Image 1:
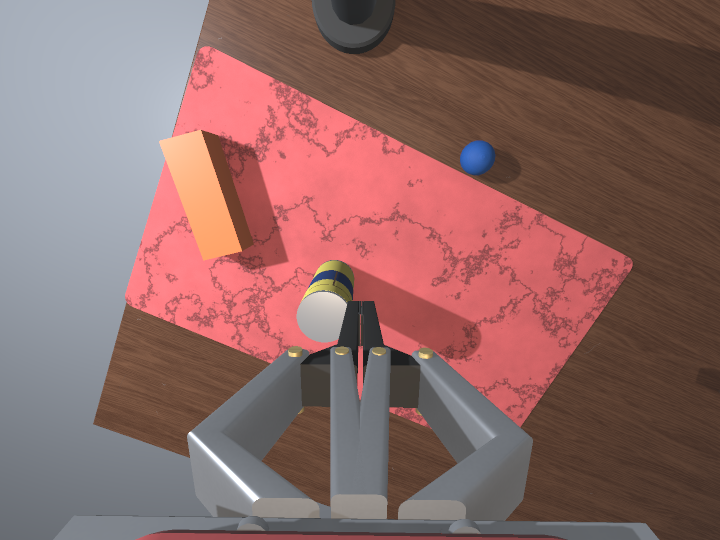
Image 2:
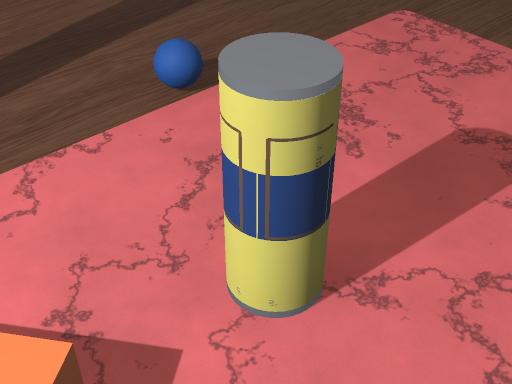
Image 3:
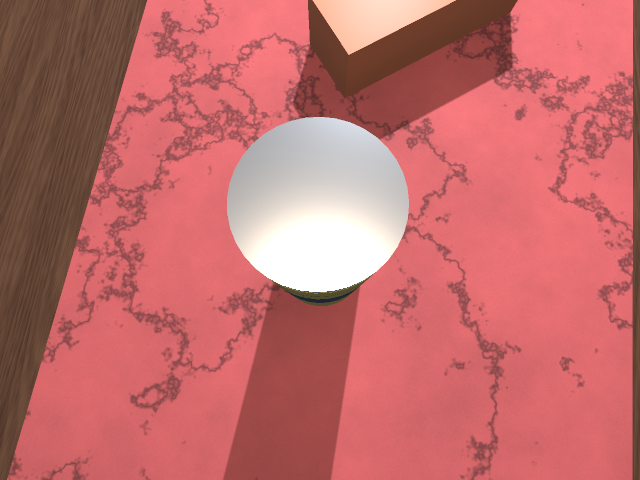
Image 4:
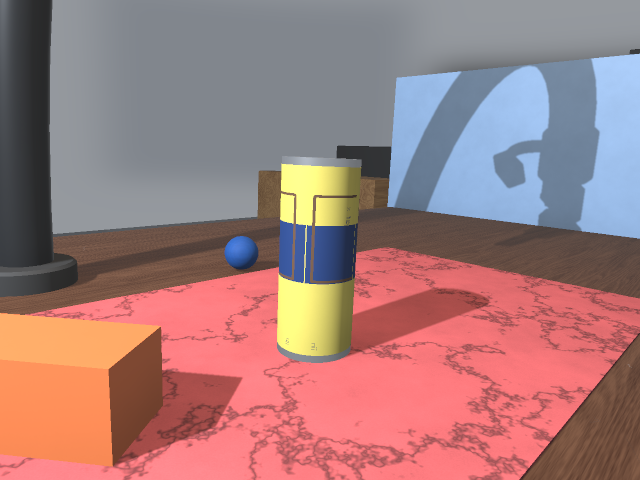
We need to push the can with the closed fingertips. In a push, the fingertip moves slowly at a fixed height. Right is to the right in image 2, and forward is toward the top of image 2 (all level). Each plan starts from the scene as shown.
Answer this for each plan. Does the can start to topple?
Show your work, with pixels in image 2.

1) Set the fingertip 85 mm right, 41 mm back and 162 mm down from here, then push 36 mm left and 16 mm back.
Center of mass: (277, 184)
Path: (367, 68) to (290, 85)
The push is 120 mm up, and the edge of the base is 26 mm past the center of mass.
Tipping takes table friction over about 0.2, and most tables have more.
Answer: Yes.

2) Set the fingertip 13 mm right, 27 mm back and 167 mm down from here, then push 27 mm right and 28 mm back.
Center of mass: (277, 184)
Path: (212, 63) to (270, 92)
The push is 115 mm up, and the edge of the base is 26 mm past the center of mass.
Tipping takes table friction over about 0.2, and most tables have more.
Answer: Yes.
